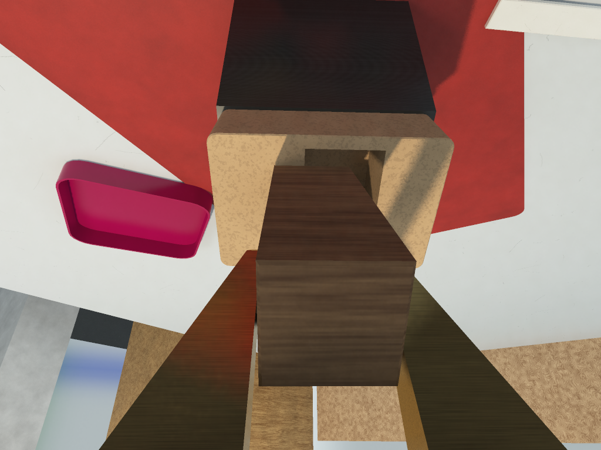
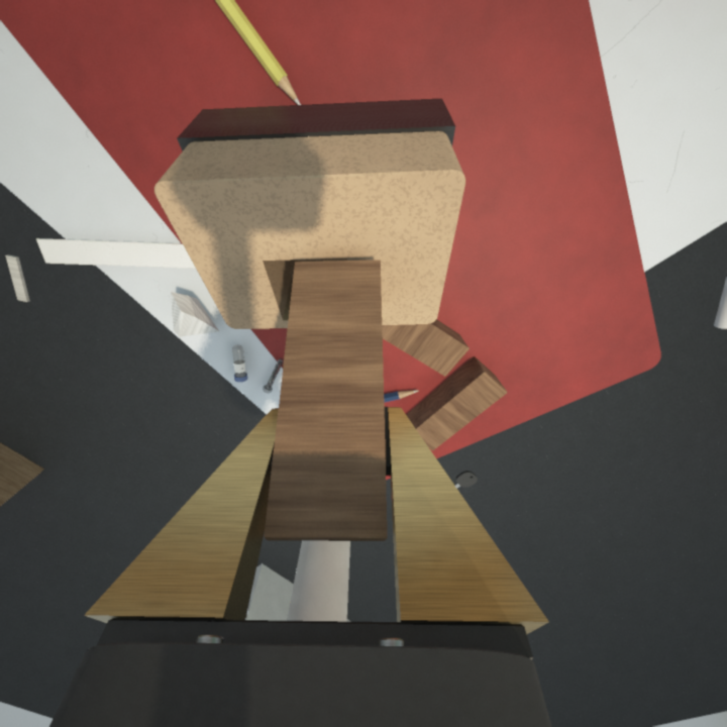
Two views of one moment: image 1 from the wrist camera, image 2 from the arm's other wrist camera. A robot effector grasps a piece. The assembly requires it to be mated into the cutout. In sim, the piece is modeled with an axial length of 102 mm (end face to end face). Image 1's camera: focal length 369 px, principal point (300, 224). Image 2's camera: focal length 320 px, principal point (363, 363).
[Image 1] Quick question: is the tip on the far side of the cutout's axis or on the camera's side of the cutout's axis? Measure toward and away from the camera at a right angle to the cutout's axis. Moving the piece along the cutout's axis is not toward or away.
far side

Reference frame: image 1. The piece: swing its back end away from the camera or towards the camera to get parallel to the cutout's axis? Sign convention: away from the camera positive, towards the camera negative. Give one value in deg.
12

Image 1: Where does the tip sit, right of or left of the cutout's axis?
left

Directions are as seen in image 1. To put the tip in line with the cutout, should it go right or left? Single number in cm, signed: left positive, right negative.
-1.6
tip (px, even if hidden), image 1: (310, 201)
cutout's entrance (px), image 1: (342, 185)
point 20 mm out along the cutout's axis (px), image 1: (346, 206)
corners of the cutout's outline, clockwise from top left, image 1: (304, 148), (386, 150), (374, 218), (302, 217)
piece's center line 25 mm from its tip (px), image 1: (313, 218)
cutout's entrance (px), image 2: (311, 292)
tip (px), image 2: (341, 286)
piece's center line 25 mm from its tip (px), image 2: (340, 333)
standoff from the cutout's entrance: 0.4 cm
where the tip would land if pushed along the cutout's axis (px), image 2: (342, 280)
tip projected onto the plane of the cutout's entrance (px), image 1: (310, 197)
